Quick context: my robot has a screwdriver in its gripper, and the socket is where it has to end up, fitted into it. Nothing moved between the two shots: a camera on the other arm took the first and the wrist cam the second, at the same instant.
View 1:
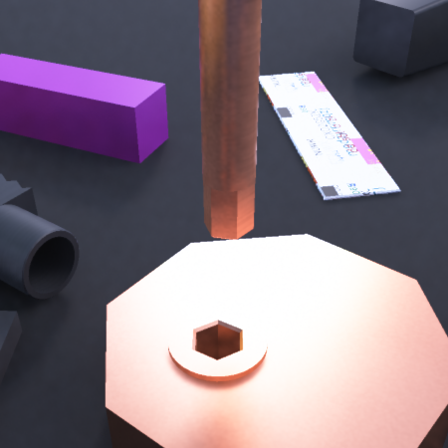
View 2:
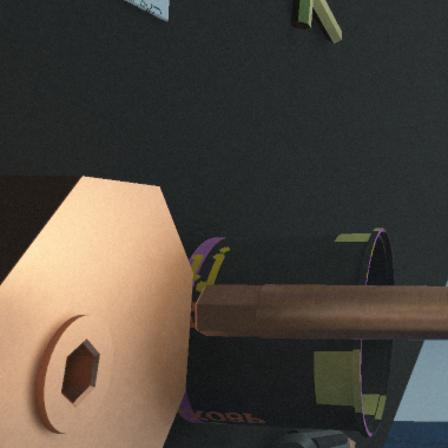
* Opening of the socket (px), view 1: (217, 339)
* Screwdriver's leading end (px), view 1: (228, 227)
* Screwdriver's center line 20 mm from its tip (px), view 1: (229, 120)
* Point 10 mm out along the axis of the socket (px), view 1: (217, 296)
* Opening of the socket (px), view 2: (81, 372)
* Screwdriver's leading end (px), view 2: (203, 310)
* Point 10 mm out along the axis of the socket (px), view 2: (145, 373)
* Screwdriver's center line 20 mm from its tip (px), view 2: (325, 311)
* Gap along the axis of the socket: 0.0173 m
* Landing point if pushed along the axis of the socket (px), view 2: (97, 309)
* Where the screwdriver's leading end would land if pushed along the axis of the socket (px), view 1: (228, 302)

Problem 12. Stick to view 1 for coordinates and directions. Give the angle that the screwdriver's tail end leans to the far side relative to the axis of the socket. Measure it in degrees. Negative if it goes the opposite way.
0

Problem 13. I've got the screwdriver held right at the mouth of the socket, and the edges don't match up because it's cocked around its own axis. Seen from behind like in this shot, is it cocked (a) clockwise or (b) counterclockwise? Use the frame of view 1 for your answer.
b

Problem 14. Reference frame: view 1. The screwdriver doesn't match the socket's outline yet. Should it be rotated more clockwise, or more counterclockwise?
It should be rotated more clockwise.

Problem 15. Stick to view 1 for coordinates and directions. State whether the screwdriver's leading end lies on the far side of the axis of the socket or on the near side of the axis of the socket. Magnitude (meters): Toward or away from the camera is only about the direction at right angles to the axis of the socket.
0.0098 m to the far side

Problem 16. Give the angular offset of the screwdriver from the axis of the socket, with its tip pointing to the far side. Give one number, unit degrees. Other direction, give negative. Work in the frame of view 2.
0

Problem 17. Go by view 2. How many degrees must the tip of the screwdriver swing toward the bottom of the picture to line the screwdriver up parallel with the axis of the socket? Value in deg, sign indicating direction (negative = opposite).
0

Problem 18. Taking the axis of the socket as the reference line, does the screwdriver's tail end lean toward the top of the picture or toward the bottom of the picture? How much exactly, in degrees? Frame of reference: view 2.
0°
